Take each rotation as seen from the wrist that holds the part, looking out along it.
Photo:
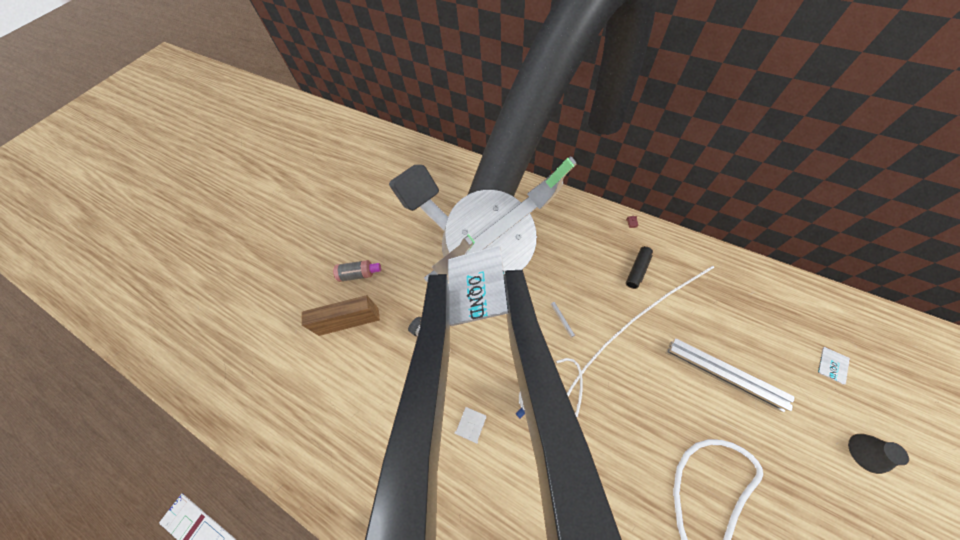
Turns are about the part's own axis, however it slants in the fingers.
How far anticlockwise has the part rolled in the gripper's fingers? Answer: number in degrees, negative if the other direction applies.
20
